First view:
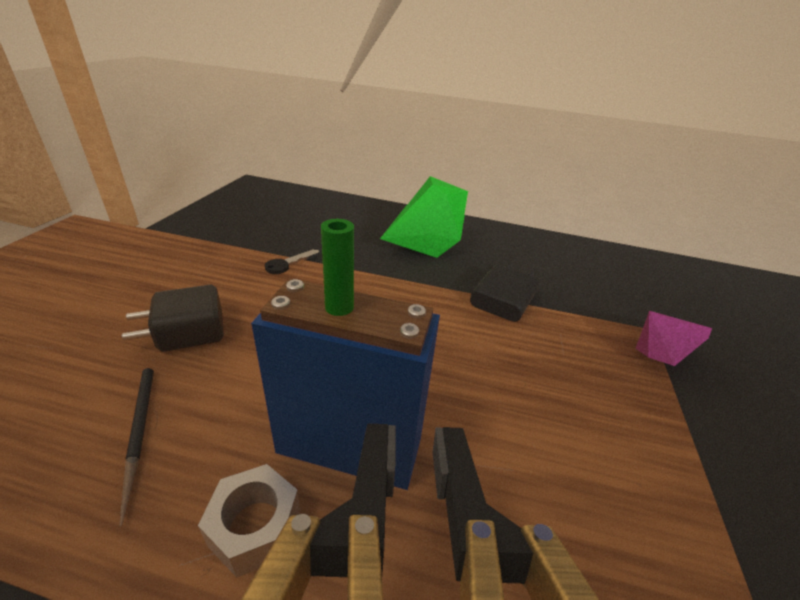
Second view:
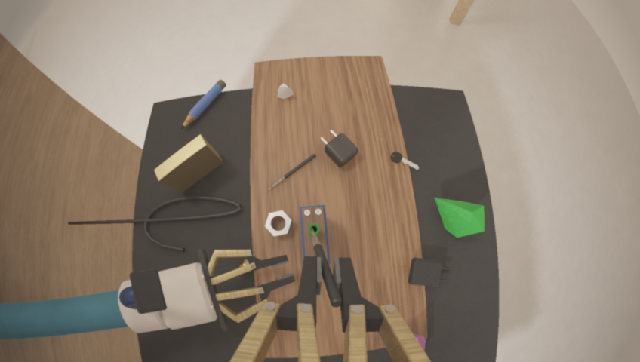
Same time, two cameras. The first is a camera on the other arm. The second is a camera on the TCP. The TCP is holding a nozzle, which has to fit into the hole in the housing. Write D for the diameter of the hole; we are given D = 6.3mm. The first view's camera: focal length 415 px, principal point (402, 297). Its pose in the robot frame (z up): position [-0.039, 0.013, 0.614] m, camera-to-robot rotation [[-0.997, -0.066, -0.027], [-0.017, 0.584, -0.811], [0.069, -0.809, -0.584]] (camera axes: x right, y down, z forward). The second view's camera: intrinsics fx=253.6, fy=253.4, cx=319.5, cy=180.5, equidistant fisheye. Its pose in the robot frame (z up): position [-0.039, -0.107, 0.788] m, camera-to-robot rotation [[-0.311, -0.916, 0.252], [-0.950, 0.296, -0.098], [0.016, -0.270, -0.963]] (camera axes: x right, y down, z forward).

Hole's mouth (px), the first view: (337, 225)
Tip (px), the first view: (341, 91)
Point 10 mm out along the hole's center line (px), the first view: (336, 197)
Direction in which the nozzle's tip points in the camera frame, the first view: [-0.56, 0.66, 0.50]
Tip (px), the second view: (311, 228)
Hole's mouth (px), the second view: (313, 229)
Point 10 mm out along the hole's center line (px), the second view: (313, 228)
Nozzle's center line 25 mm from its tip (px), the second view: (316, 243)
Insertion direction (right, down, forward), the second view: [-0.02, 0.27, 0.96]
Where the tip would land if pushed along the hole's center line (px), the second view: (312, 232)
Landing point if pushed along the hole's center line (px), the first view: (343, 229)

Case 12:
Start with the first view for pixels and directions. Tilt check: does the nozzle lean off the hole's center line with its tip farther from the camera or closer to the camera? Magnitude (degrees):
5.4° farther

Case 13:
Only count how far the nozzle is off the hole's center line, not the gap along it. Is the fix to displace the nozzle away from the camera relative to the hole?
Yes

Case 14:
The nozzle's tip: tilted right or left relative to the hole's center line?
Left

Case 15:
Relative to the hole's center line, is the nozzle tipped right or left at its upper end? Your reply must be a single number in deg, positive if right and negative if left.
29.9

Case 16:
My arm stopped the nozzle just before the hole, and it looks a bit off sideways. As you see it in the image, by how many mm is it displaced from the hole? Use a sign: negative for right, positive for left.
-2.0 mm

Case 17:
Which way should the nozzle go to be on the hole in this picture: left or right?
left
